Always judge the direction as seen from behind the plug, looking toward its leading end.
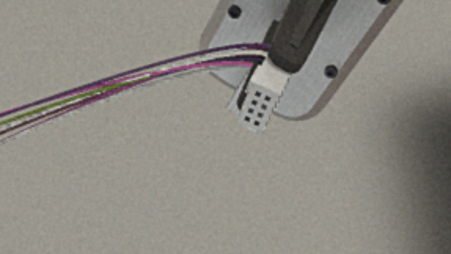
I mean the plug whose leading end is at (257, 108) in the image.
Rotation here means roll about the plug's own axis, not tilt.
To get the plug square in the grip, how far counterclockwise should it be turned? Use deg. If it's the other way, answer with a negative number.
9

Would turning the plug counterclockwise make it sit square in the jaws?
Yes
